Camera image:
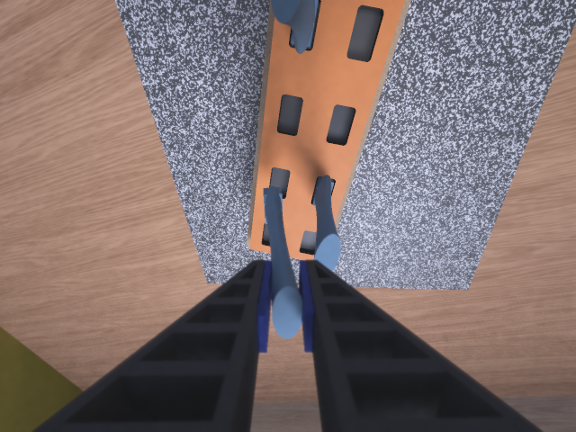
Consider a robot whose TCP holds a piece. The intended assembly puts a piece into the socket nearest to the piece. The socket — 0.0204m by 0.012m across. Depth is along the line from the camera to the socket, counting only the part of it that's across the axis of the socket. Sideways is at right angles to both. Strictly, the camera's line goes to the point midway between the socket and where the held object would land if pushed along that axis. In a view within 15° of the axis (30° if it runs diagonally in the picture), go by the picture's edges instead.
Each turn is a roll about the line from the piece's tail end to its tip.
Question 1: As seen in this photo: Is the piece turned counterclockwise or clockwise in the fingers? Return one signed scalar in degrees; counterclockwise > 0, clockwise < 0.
0
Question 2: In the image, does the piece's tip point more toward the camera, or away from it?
away
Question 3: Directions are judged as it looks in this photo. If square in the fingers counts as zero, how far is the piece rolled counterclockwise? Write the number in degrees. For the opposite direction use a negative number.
0
